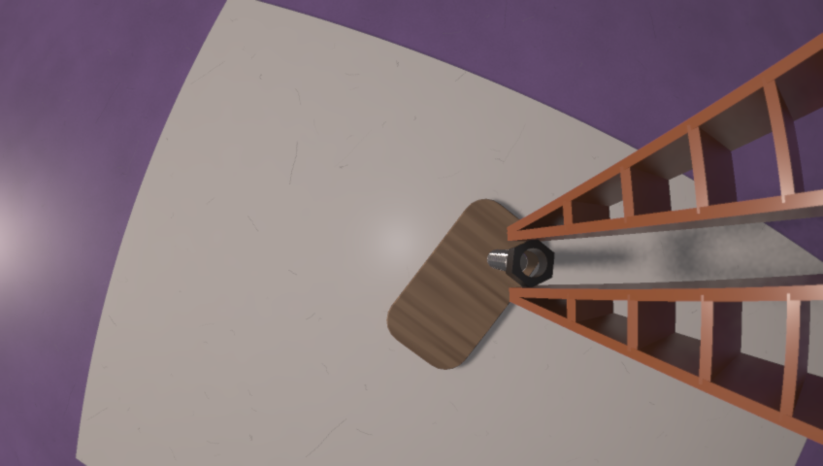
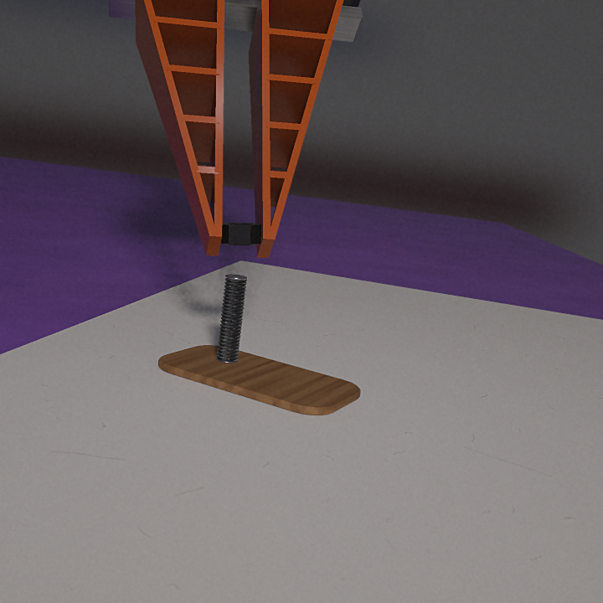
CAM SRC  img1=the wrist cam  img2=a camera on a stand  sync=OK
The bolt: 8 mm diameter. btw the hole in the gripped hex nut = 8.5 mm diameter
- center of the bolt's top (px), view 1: x=516, y=262
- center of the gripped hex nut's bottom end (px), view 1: x=526, y=264
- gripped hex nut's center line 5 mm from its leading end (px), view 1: x=531, y=263
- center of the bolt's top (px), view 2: x=236, y=276
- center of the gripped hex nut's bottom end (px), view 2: x=240, y=243
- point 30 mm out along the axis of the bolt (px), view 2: x=246, y=190
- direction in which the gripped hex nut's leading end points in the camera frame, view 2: [-0.02, 0.99, 0.17]
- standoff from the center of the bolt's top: 12 mm
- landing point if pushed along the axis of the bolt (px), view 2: x=236, y=276
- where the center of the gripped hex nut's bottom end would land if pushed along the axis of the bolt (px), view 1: x=516, y=262
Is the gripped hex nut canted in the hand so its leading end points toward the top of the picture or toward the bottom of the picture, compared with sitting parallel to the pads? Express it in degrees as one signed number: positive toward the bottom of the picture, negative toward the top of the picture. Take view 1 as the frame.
3
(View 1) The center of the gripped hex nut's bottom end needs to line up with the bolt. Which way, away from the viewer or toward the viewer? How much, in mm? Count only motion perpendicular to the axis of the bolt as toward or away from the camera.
0 mm
